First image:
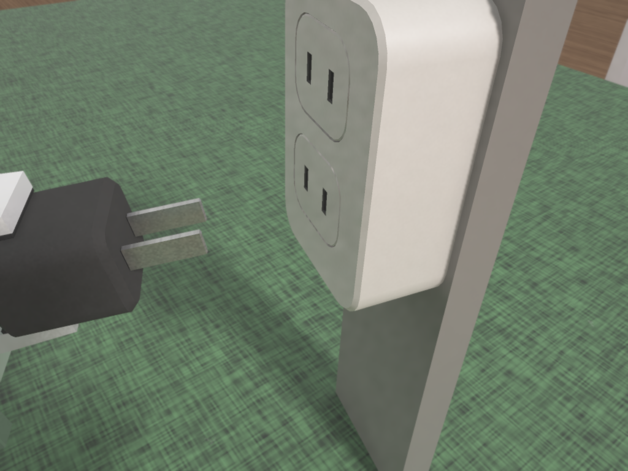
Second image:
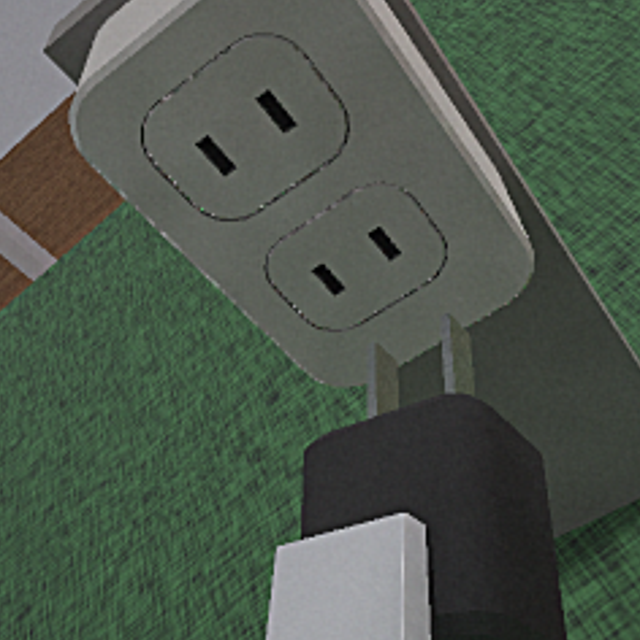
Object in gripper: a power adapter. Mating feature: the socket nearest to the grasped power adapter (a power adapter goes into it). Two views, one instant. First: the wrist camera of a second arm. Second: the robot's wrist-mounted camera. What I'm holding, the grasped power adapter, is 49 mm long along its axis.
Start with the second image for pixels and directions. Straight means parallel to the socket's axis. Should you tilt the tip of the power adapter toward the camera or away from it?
away
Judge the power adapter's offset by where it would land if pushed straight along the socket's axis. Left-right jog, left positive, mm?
7 mm
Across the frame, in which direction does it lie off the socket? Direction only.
right
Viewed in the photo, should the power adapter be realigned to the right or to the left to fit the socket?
Left
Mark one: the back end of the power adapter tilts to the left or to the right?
left
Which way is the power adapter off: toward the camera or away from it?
Toward the camera, 7 mm.
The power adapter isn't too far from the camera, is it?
No, it isn't.
